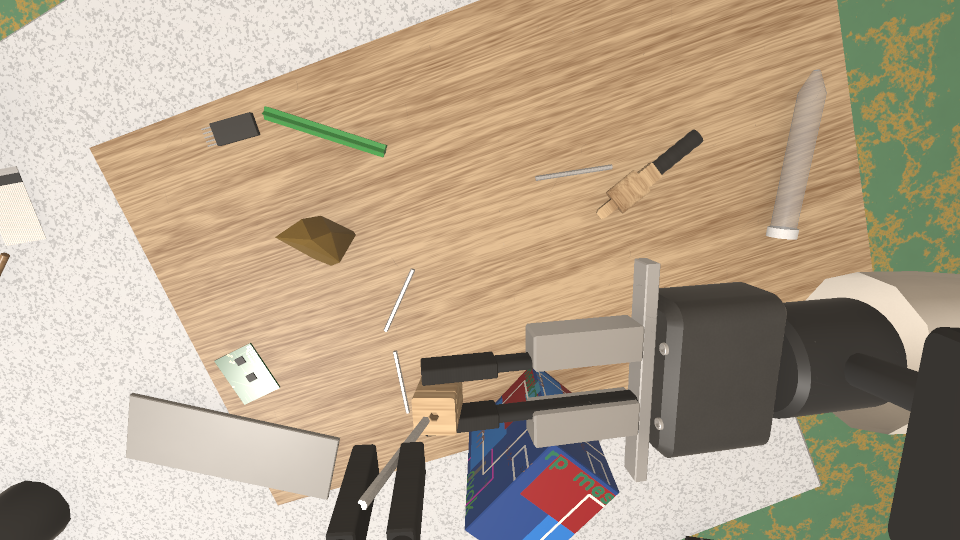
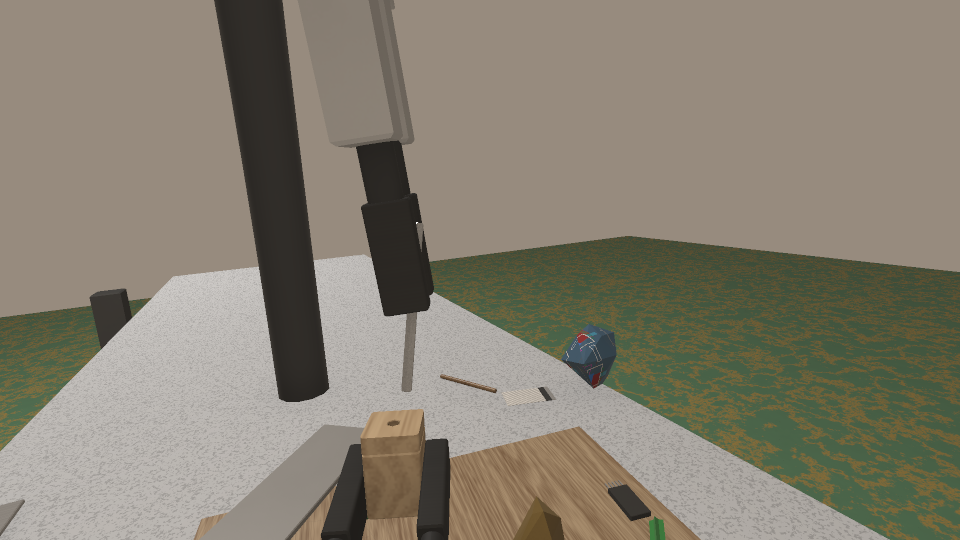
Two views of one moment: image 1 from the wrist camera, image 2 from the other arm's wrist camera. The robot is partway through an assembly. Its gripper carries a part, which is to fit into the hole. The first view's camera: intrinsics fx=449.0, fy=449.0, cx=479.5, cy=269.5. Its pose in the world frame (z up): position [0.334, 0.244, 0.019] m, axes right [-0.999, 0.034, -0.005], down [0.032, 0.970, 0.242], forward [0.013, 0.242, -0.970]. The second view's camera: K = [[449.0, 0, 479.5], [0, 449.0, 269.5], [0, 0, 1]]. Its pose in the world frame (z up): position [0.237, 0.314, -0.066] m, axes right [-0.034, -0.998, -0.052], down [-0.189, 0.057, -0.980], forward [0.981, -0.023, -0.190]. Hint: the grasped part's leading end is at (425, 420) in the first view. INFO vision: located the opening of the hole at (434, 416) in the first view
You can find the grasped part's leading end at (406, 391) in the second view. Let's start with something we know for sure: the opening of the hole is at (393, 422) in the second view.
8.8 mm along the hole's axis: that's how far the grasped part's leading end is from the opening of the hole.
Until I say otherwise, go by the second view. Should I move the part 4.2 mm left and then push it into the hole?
No. Tilt the part's rear end 8 deg left and 7 deg towards the camera, pivoting on its tip. Then make that move, and slide it straight in.

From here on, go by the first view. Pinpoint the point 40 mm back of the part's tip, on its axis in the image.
(376, 486)

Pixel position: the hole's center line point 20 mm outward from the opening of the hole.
(423, 450)

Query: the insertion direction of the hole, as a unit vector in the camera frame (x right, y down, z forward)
[0.07, -0.24, 0.97]

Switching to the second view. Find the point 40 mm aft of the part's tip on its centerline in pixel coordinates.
(416, 251)

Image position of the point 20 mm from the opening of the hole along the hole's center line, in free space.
(388, 355)

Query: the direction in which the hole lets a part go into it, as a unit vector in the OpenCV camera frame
[0.05, 0.99, 0.12]

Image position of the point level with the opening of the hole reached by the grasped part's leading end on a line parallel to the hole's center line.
(408, 420)

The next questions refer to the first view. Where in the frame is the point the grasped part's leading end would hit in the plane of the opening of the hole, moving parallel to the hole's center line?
(430, 407)
